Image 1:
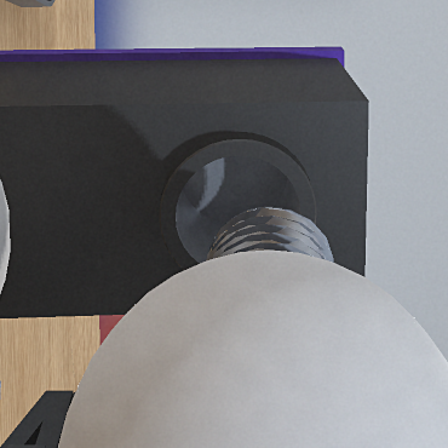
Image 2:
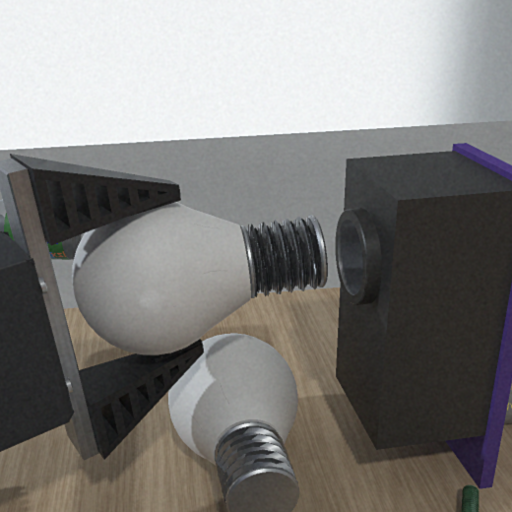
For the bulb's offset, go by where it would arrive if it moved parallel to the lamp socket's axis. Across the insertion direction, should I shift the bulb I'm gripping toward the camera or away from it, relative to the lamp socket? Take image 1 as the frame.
I should shift it toward the camera.
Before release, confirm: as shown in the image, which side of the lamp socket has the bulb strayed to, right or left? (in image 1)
Right
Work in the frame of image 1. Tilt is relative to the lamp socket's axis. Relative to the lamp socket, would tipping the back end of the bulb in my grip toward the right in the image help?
Yes
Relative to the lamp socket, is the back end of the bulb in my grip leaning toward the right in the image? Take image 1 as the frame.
No
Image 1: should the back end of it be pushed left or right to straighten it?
right
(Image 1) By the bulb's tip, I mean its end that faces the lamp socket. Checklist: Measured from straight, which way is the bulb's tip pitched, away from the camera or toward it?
The tip is pitched 3° away from the camera.
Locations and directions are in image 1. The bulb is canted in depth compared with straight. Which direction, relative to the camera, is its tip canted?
Away from the camera
